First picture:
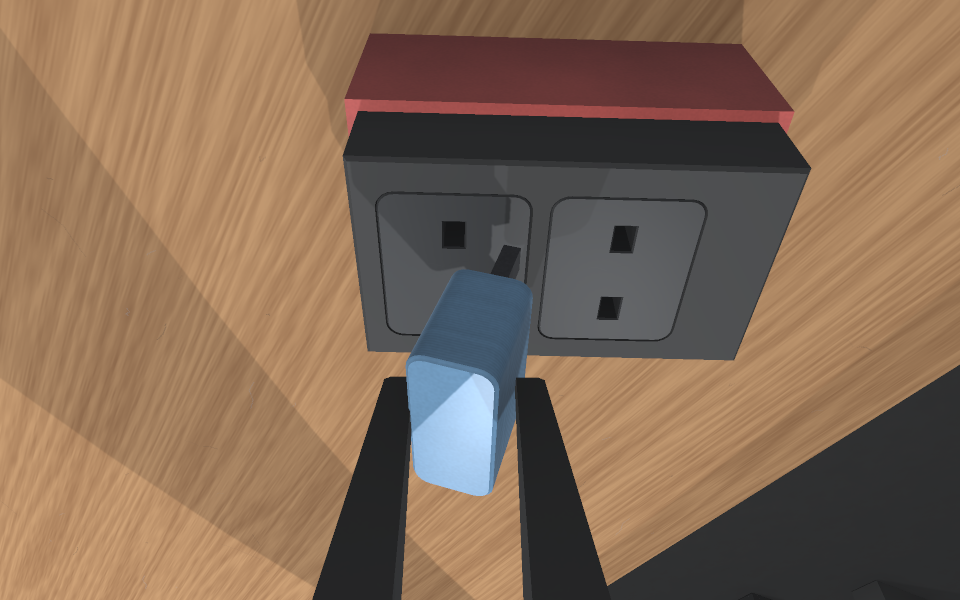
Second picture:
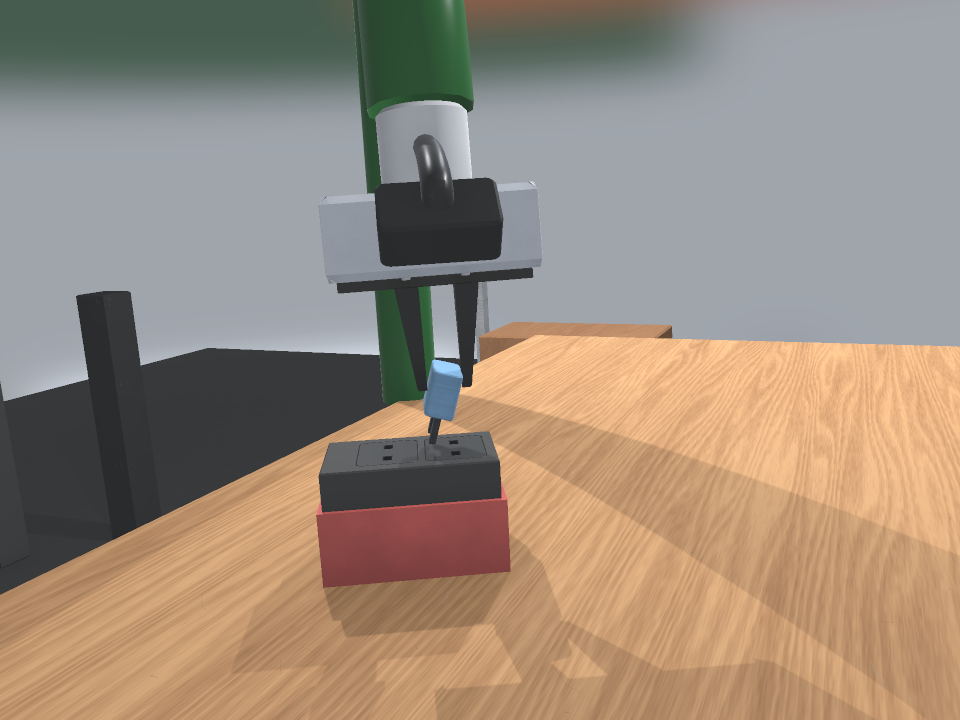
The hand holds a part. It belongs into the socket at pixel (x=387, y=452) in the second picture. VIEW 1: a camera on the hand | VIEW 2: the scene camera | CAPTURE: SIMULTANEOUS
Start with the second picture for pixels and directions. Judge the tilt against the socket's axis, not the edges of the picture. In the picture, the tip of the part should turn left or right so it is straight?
right
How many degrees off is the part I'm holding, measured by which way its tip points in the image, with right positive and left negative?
-16°
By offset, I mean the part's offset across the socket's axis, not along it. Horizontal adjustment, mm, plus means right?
-26.7 mm
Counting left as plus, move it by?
26.7 mm
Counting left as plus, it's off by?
-26.7 mm
